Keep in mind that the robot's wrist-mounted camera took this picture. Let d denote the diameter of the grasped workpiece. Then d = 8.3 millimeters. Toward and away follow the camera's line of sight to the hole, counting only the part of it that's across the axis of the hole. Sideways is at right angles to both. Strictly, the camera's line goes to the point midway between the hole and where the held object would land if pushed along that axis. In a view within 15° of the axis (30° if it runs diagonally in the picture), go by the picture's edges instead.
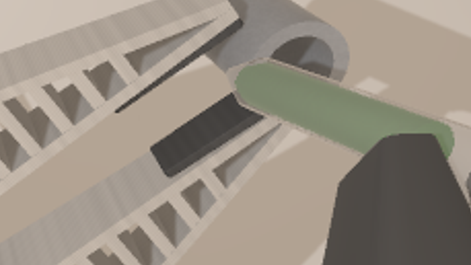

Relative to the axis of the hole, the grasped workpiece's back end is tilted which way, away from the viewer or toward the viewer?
away
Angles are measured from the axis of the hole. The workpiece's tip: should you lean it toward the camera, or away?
away
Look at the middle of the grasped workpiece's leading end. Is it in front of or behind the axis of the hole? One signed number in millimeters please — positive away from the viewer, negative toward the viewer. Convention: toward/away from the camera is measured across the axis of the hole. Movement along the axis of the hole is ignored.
-8.7
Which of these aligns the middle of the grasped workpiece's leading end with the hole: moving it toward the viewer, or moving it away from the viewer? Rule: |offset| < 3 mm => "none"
away
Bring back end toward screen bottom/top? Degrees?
Toward screen bottom, 11°
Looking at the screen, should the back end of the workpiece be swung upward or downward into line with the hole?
downward
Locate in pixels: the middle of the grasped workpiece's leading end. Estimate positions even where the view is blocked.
(232, 73)
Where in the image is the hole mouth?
(298, 68)
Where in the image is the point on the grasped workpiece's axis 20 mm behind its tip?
(309, 103)
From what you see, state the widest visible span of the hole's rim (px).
76
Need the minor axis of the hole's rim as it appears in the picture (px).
57
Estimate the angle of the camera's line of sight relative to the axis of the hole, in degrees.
33
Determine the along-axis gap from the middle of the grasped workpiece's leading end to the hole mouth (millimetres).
0.9
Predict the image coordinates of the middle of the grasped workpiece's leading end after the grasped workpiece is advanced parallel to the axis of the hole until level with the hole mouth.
(230, 71)
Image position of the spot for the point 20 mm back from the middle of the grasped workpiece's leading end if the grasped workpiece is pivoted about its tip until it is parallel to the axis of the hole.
(284, 120)
